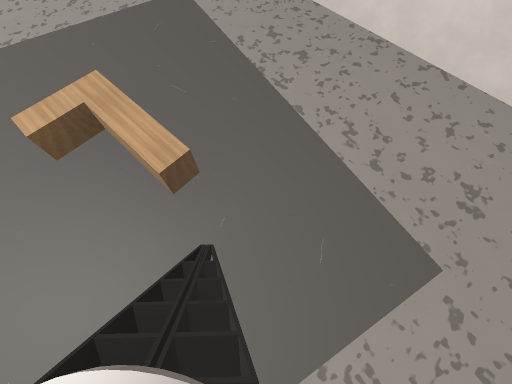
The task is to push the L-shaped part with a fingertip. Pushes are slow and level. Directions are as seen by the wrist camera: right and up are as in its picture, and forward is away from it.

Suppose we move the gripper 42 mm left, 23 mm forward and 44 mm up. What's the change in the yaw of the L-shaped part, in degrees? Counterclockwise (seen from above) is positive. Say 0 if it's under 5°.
0

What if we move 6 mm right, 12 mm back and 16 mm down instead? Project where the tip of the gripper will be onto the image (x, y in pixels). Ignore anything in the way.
[214, 285]
